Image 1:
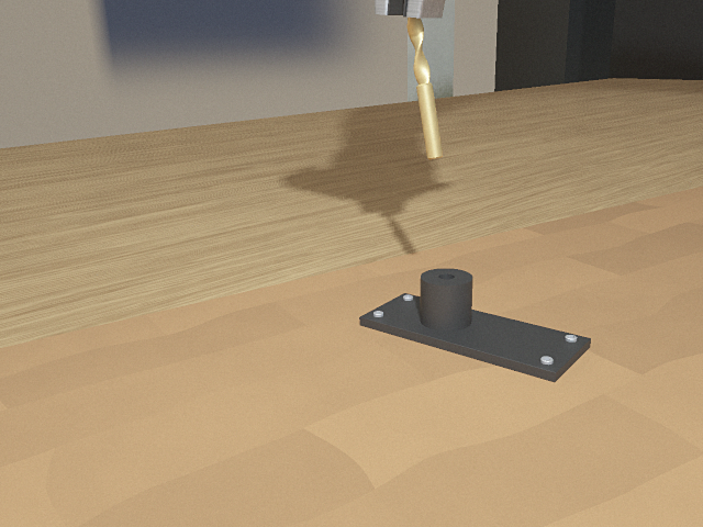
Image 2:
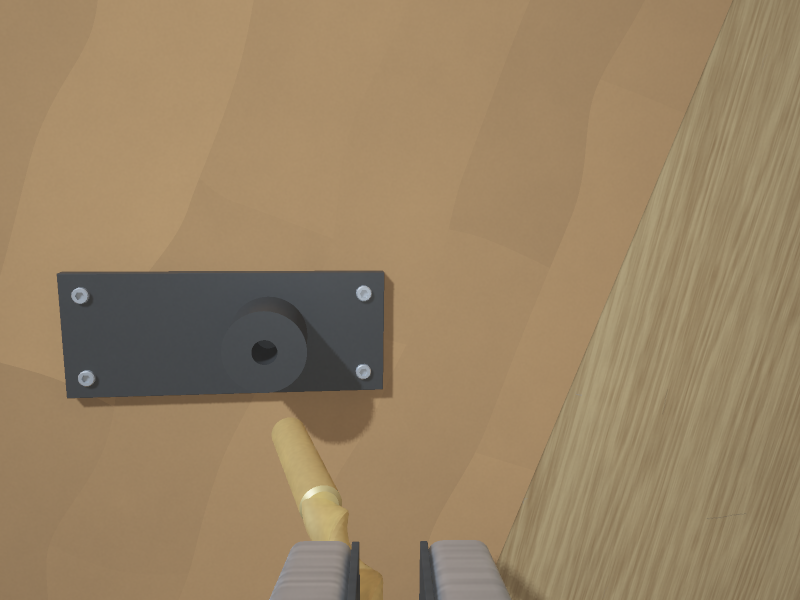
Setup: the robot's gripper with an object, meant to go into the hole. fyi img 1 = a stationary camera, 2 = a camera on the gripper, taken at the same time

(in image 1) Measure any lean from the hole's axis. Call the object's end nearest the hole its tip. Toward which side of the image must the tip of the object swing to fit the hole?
Left

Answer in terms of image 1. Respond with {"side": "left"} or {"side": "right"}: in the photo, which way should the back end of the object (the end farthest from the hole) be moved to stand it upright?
{"side": "right"}

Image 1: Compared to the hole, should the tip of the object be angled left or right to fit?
Left.

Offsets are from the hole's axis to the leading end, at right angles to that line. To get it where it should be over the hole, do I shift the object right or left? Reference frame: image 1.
right

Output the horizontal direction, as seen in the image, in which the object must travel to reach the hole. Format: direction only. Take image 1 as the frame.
right

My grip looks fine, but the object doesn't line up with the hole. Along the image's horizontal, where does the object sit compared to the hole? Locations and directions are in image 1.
To the left of it.

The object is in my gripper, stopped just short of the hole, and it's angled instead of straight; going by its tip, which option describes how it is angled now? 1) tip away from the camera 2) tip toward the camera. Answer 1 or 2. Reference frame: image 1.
2

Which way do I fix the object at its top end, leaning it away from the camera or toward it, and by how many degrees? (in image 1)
Toward the camera, 6°

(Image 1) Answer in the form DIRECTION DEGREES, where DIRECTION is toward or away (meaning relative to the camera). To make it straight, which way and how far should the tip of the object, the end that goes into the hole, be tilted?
away 6

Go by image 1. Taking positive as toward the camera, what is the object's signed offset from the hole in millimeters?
-5.2 mm

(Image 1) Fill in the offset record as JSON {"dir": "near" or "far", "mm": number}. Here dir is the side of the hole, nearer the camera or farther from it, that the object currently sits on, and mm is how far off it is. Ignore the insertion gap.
{"dir": "far", "mm": 5.2}
